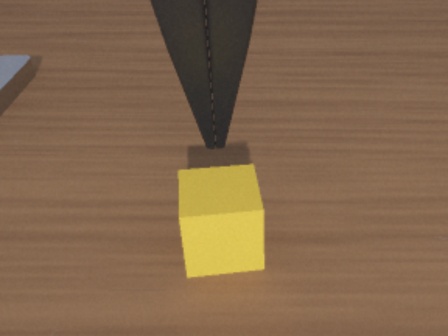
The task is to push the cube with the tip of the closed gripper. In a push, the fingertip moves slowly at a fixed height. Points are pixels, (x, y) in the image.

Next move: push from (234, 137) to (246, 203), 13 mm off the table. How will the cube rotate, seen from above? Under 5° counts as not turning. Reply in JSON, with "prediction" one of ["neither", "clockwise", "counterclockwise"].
{"prediction": "clockwise"}
